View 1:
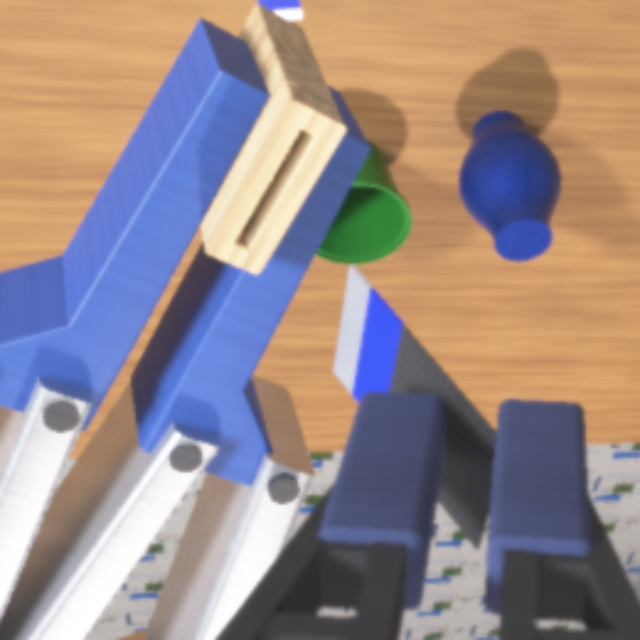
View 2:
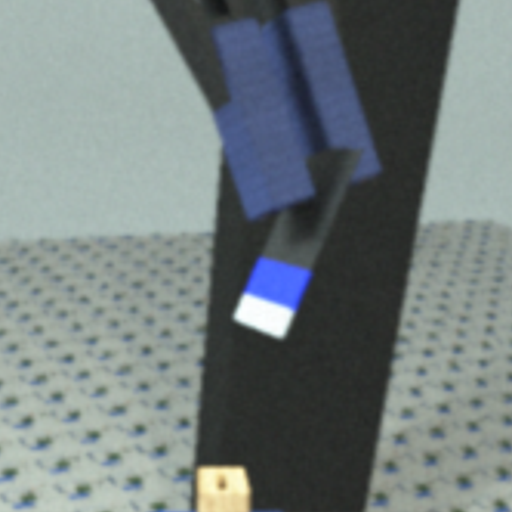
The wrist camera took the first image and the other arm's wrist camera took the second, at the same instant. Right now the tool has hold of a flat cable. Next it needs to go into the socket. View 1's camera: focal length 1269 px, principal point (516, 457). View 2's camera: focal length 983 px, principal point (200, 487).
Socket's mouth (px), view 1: (274, 191)
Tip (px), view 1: (343, 320)
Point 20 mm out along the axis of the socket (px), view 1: (300, 275)
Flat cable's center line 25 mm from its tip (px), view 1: (472, 476)
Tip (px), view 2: (257, 327)
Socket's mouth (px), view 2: (222, 479)
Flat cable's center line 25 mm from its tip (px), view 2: (325, 170)
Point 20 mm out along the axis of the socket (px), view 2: (222, 351)
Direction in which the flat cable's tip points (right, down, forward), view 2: [-0.39, 0.91, 0.15]
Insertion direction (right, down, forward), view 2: [0.00, 0.98, 0.18]
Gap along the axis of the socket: 23.6 mm
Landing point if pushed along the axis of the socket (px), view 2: (256, 481)
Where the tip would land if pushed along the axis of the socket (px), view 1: (308, 217)
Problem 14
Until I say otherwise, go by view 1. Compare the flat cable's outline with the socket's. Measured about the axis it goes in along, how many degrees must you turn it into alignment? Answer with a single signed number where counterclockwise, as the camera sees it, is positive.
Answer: -26.8 degrees
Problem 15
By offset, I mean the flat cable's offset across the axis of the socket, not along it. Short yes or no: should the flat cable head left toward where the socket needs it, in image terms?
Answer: Yes
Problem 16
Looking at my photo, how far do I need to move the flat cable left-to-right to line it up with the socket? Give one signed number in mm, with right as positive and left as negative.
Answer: -2.9 mm
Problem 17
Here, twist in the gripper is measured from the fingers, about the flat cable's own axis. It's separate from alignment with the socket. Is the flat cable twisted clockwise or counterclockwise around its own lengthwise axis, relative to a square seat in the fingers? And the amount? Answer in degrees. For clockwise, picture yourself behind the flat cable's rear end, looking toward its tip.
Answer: Clockwise, 12.6°
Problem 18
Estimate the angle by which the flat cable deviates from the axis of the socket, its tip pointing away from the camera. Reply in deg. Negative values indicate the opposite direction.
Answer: -16.1
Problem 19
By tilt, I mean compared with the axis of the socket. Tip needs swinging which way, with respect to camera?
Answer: Away from the camera.
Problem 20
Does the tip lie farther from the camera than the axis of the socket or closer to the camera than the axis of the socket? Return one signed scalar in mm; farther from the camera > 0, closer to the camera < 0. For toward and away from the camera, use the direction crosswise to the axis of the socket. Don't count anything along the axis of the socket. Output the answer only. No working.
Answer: 4.6
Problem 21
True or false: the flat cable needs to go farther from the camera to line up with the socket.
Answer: False
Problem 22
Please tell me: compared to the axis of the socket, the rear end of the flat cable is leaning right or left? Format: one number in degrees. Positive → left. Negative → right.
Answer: -16.9
